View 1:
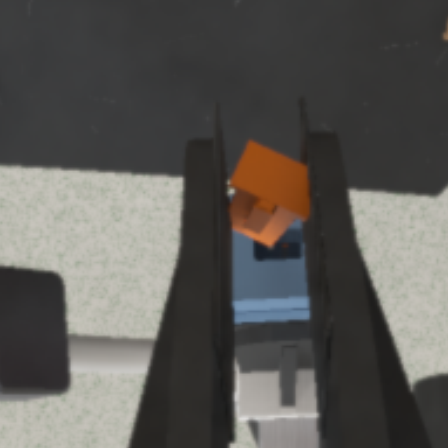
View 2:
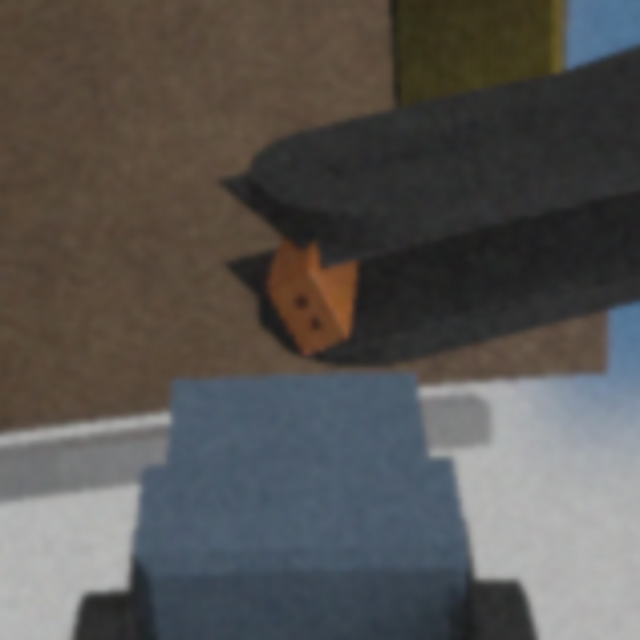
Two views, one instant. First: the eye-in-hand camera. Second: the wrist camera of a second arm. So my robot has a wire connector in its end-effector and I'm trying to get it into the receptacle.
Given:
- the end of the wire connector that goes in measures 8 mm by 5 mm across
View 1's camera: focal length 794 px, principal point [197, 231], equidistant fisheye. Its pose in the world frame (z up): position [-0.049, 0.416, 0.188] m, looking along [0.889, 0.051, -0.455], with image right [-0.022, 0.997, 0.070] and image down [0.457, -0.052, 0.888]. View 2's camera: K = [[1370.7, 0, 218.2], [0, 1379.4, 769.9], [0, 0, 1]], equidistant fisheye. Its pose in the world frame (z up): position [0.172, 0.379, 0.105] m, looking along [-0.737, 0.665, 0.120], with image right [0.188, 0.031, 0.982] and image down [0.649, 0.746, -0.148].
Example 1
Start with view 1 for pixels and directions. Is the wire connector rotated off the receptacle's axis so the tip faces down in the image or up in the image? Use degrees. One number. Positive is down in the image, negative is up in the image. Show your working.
Tip at [253, 220]
20 mm back along its center line: [269, 193]
If it were straight, that would be at [248, 177]
The difference has a component of 15.6 px down in the image
At about 7.8 px/mm, that's 15.6 / 7.8 = 2.0 mm
Its rear end leans asin(2.0 / 20) = 6° that way, so its tip points up in the image
So: -6

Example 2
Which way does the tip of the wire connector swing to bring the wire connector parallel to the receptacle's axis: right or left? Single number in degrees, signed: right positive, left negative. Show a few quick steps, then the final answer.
Tip at [253, 220]
20 mm back along its center line: [269, 193]
If it were straight, that would be at [248, 177]
The difference has a component of 21.0 px right
At about 8.22 px/mm, that's 21.0 / 8.22 = 2.6 mm
Its rear end leans asin(2.6 / 20) = 7° that way, so its tip points left
So: 7

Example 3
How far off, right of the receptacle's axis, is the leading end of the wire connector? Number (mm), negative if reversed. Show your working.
Tip at [253, 220], receptacle at [277, 244]
Gap along the axis ≈ 22.2 mm
Pushed straight in, it lands at [257, 253]
Its miss has a component of 20.7 px left
Scale that way ≈ 5.77 px/mm
Offset = 20.7 / 5.77 = 3.6 mm
So: -3.6

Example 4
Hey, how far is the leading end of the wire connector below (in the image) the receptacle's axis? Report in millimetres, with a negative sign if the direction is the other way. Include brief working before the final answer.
Tip at [253, 220], receptacle at [277, 244]
Gap along the axis ≈ 22.2 mm
Pushed straight in, it lands at [257, 253]
Its miss has a component of 9.0 px down in the image
Scale that way ≈ 5.6 px/mm
Offset = 9.0 / 5.6 = 1.6 mm
So: 1.6

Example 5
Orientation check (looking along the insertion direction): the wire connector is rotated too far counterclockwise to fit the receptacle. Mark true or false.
False

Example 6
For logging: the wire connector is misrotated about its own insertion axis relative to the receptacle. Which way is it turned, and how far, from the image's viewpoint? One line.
clockwise 27 degrees

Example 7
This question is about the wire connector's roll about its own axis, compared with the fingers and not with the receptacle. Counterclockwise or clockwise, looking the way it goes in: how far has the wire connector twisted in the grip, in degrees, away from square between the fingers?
clockwise, 27 degrees
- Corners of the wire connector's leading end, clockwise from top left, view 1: [235, 193], [285, 216], [271, 247], [221, 224]
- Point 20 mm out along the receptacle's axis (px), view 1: [277, 213]
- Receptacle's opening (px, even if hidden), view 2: [298, 485]
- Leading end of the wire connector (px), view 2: [307, 313]
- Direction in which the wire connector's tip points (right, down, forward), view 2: [-0.13, 0.67, -0.73]
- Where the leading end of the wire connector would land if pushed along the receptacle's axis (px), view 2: [315, 450]

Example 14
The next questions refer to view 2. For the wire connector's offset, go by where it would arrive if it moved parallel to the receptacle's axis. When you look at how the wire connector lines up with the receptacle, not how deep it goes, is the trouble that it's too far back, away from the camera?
No

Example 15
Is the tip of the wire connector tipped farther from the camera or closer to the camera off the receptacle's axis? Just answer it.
Closer
